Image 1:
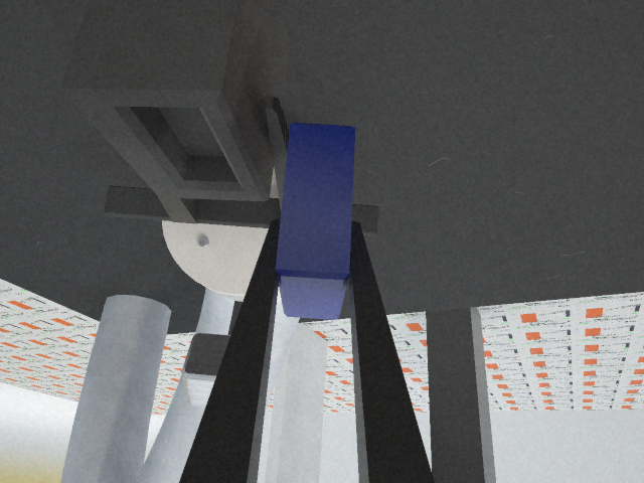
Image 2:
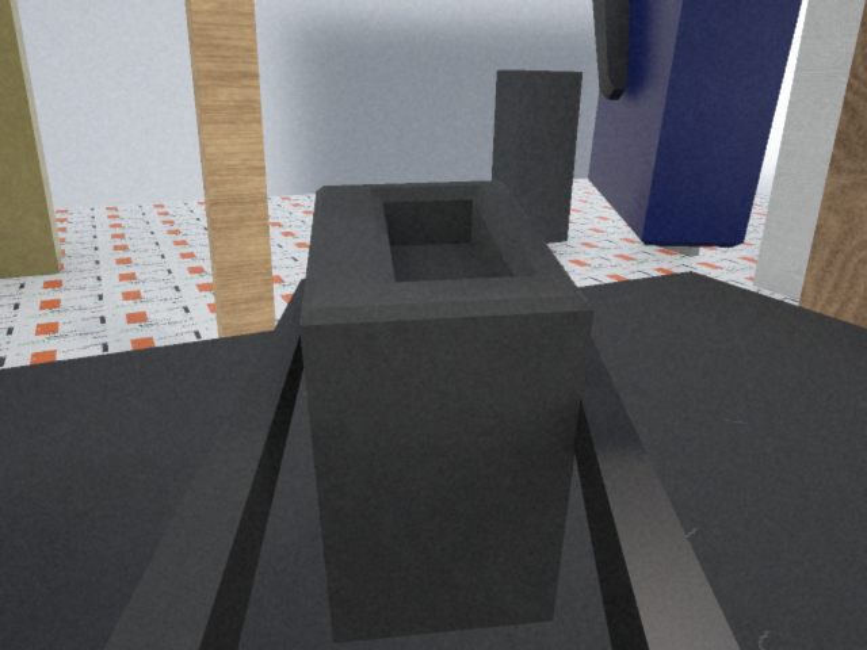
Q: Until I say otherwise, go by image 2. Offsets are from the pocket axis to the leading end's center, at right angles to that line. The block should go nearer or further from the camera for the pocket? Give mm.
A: Nearer, 9.4 mm.
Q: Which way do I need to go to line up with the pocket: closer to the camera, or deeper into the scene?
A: Closer to the camera.
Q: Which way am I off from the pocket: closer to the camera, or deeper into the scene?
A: Deeper into the scene.
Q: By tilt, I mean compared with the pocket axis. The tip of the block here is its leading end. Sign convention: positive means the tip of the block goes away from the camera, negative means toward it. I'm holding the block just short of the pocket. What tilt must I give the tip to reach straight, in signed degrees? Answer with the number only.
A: 2
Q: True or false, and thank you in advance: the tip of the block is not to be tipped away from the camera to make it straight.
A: False
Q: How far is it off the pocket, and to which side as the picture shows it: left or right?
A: 32.4 mm to the right
